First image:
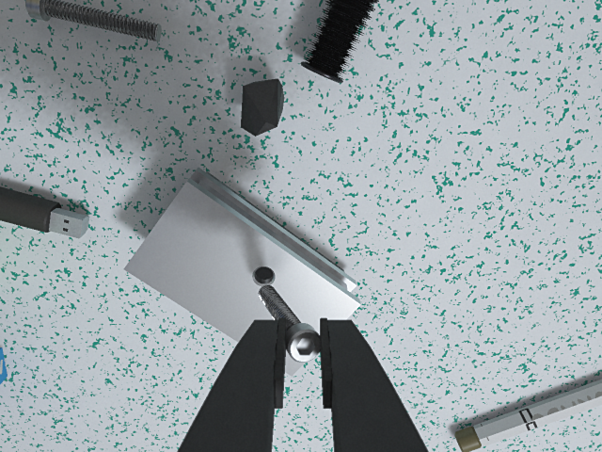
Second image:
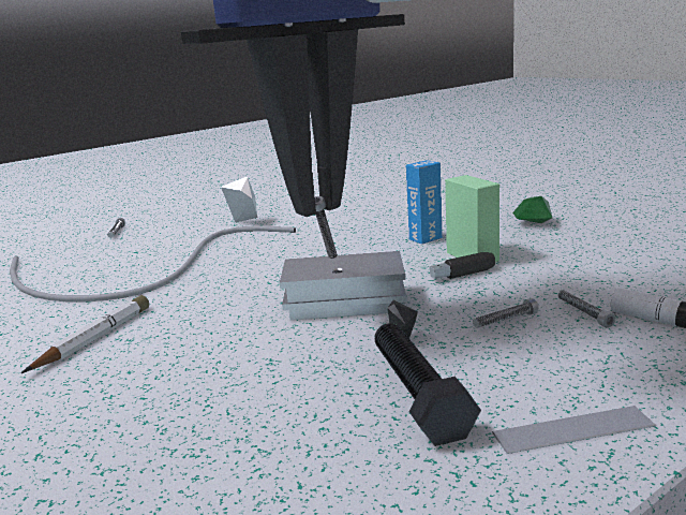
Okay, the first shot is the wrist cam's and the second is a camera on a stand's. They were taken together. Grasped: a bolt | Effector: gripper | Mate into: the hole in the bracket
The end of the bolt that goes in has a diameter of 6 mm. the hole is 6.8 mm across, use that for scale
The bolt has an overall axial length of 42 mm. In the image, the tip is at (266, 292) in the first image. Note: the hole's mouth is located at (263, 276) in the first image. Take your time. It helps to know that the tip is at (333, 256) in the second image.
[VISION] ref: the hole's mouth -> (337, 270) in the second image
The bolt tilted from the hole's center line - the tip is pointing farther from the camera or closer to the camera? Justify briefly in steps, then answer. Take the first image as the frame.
Tip at (266, 292)
30 mm back along its center line: (292, 328)
If it were straight, that would be at (259, 345)
The difference has a component of 18.4 px closer to the camera
At about 2.99 px/mm, that's 18.4 / 2.99 = 6.2 mm
Its tail end leans asin(6.2 / 30) = 12° that way, so its tip points farther from the camera
Answer: Farther

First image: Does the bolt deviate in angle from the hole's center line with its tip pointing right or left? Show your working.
Tip at (266, 292)
30 mm back along its center line: (292, 328)
If it were straight, that would be at (259, 345)
The difference has a component of 30.0 px right
At about 3.55 px/mm, that's 30.0 / 3.55 = 8.5 mm
Its tail end leans asin(8.5 / 30) = 16° that way, so its tip points left
Answer: Left

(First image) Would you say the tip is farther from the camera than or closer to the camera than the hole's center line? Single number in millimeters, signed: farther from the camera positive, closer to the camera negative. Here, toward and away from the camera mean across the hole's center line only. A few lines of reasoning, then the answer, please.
The first image: tip at (266, 292), hole at (263, 276)
The second image: tip at (333, 256), hole at (337, 270)
Let g be the gap along the axis, d the offset away from the first image's camera, and s the offset to the right in the first image
s ≈ 1.8 mm
In the first image it looks 5.1 mm out along the axis: 0.47 g + 0.88 d - 0.01 s = 5.1
In the second image it looks 9.1 mm out along the axis: 0.93 g + 0.32 d - 0.16 s = 9.1
Solving: g = 9.9 mm, d = 0.5 mm
Answer: 0.5

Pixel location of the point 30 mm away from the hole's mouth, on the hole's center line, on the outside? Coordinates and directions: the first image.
(256, 323)

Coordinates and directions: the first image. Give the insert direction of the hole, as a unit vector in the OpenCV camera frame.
[0.00, -0.37, 0.93]

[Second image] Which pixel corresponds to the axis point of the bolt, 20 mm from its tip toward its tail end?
(325, 230)

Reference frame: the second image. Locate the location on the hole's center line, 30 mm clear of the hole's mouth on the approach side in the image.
(333, 224)

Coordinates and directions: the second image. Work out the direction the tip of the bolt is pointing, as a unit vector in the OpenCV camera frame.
[0.22, 0.76, 0.61]

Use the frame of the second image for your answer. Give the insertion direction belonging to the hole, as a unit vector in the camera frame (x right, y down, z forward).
[0.08, 0.94, 0.34]

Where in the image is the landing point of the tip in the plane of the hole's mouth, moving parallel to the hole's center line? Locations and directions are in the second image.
(334, 271)

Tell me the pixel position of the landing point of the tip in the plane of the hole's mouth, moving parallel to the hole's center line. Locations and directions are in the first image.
(268, 278)

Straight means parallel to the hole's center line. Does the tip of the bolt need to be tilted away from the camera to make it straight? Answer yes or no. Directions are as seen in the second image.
no

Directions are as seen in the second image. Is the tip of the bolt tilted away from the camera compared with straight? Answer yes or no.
yes
